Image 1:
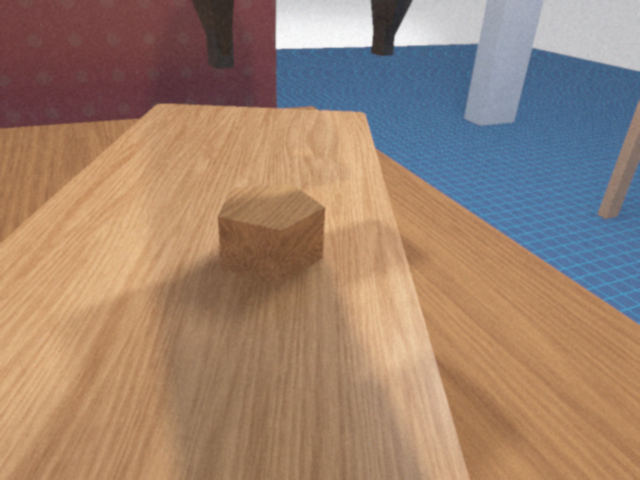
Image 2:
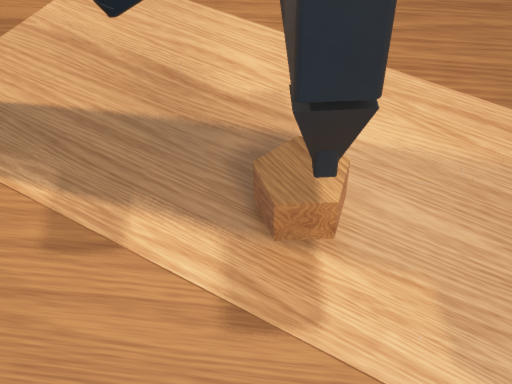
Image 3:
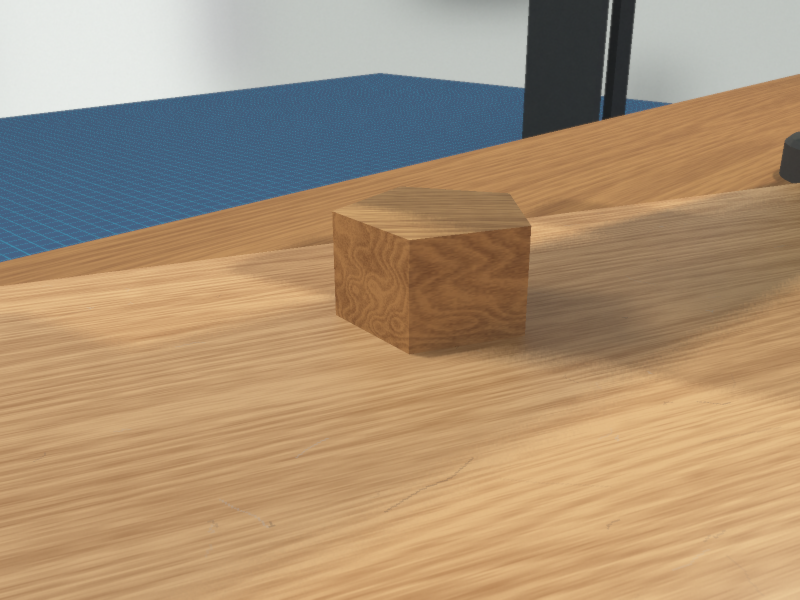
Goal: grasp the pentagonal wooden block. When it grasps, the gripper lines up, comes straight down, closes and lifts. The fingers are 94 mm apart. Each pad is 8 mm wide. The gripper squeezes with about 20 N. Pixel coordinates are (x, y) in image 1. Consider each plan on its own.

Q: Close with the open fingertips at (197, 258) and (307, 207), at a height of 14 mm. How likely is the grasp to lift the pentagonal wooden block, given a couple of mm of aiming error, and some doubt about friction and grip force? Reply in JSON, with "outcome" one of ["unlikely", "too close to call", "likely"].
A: {"outcome": "likely"}

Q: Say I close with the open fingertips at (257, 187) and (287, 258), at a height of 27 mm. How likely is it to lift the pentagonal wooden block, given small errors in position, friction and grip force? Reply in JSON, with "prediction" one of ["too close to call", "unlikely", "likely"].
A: {"prediction": "likely"}

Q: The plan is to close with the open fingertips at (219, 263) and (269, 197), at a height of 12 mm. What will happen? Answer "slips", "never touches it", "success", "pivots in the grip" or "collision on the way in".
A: success

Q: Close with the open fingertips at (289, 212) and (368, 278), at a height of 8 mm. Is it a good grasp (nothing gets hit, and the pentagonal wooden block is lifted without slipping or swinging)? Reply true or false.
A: false

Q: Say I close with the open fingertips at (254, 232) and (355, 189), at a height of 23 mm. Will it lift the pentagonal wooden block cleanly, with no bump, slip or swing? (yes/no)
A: no

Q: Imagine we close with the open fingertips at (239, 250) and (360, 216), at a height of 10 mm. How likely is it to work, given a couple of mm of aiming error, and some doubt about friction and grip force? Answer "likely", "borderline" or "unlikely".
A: unlikely
